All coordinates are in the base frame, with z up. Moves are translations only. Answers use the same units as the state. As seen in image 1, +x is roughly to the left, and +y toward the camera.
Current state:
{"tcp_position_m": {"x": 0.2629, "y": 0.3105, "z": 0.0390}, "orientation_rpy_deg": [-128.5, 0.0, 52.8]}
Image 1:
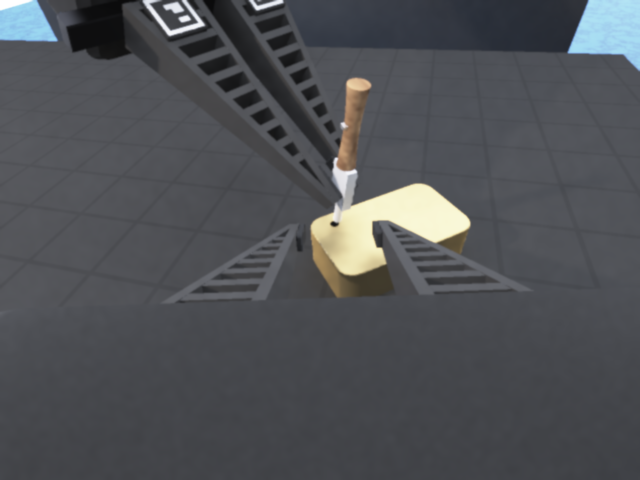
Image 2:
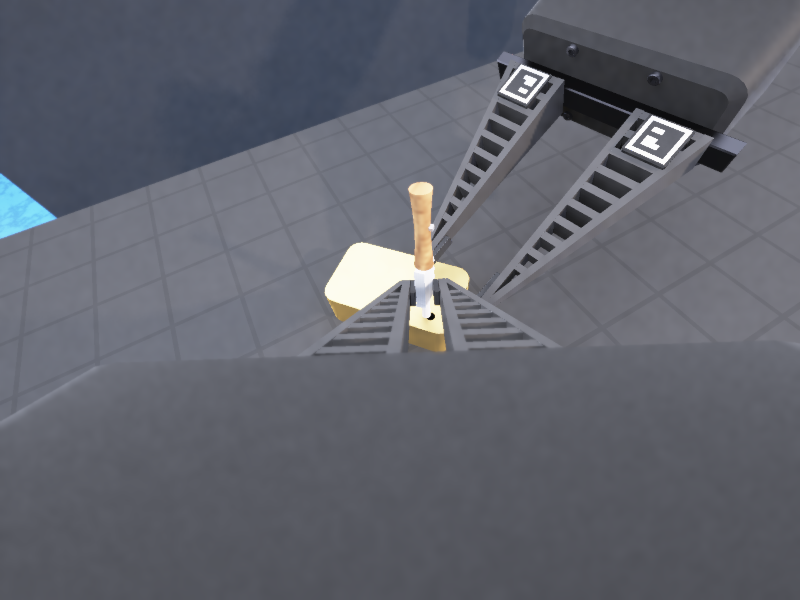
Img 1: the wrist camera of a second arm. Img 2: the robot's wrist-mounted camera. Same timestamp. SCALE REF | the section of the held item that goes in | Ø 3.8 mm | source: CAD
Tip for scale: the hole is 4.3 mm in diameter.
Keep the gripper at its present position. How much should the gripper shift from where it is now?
{"x": 0.0000, "y": 0.0000, "z": 0.0000}
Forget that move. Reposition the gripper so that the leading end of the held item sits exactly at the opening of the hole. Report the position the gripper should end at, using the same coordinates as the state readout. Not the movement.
{"x": 0.2641, "y": 0.3120, "z": 0.0378}
